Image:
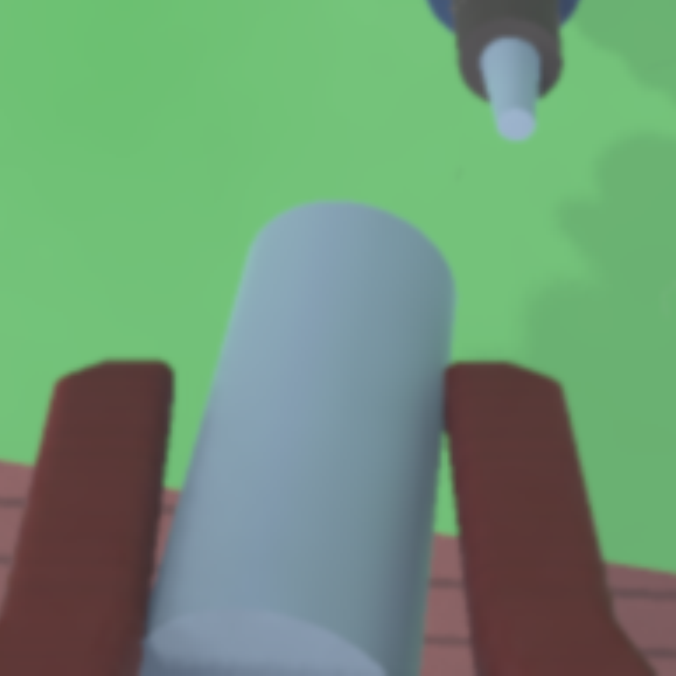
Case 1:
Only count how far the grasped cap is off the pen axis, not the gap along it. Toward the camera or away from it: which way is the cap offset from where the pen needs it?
Toward
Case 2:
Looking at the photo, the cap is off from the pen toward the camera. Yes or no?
Yes
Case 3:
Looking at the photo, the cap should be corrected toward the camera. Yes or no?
No
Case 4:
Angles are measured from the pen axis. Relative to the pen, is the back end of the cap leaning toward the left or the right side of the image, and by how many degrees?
Toward the left side, 5 degrees
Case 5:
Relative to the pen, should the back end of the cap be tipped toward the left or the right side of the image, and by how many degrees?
Toward the right side, 5 degrees
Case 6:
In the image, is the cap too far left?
Yes
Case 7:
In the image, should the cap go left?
No
